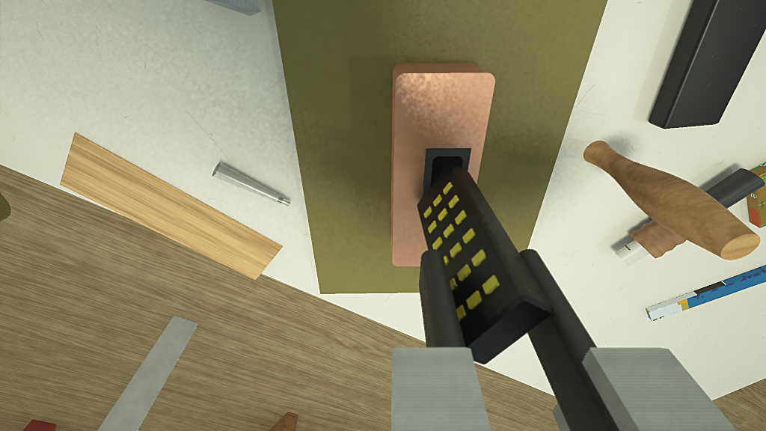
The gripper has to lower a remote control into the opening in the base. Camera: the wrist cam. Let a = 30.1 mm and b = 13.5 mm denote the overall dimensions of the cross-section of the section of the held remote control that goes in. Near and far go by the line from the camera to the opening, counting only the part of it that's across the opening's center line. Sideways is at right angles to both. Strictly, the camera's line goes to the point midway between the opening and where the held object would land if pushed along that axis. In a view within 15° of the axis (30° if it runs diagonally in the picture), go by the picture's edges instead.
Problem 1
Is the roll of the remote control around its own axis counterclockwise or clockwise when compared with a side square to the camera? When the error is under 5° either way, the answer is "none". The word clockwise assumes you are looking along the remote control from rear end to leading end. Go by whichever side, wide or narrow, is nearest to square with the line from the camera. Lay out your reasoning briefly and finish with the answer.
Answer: Across its leading end, its midline runs from (426, 209) to (459, 168)
Square to the camera, that would run from (417, 200) to (467, 179)
So it's rolled about 33° counterclockwise
So: counterclockwise

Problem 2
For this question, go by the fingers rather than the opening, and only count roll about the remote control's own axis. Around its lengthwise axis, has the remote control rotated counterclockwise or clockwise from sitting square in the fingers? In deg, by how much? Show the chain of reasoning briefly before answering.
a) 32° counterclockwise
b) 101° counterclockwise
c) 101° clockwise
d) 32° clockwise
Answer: Across its leading end, its midline runs from (426, 209) to (459, 168)
Square in the fingers, that would run from (439, 212) to (445, 165)
So it's rolled about 32° clockwise
So: d

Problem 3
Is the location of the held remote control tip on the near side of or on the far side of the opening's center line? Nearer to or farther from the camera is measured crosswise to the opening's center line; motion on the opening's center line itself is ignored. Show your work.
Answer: Leading end at (442, 189), opening at (444, 184)
Gap along the axis ≈ 0.8 mm
Pushed straight in, it lands at (442, 188)
Its miss has a component of 2.8 px to the far side
Scale that way ≈ 1.66 px/mm
Offset = 2.8 / 1.66 = 1.7 mm
So: far side

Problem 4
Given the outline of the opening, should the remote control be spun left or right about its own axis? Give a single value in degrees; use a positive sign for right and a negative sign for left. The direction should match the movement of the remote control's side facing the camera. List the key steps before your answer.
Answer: Across its leading end, its midline runs from (426, 209) to (459, 168)
Matched to the opening, that would run from (439, 212) to (445, 165)
So it's rolled about 32° right
So: -32

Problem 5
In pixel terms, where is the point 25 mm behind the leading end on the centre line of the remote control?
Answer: (453, 216)

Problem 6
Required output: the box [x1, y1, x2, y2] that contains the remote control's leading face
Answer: [418, 163, 467, 213]

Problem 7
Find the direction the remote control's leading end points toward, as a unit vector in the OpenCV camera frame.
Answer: [-0.04, -0.55, 0.83]

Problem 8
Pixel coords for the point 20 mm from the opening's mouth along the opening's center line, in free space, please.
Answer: (452, 205)

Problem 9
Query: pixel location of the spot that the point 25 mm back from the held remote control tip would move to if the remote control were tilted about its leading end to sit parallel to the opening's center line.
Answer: (451, 216)

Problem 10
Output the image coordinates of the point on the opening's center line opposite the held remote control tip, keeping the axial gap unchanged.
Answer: (445, 185)
